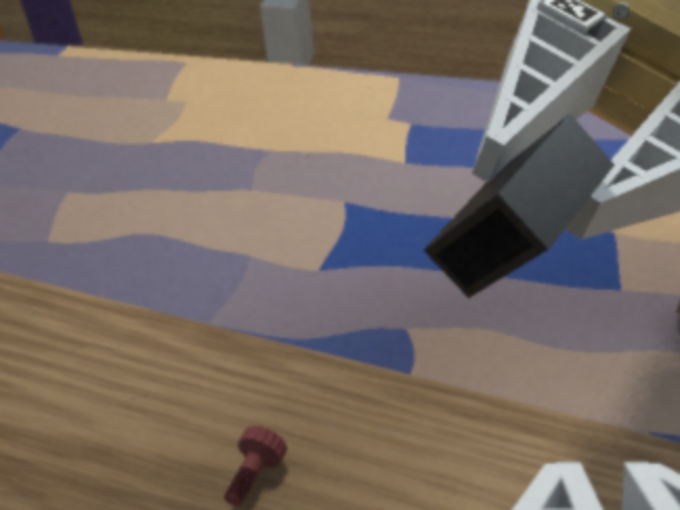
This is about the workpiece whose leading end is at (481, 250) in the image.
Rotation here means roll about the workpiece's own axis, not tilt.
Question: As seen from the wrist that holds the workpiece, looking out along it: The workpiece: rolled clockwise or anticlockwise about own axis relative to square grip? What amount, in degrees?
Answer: anticlockwise, 24°
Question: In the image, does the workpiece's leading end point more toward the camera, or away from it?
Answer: toward
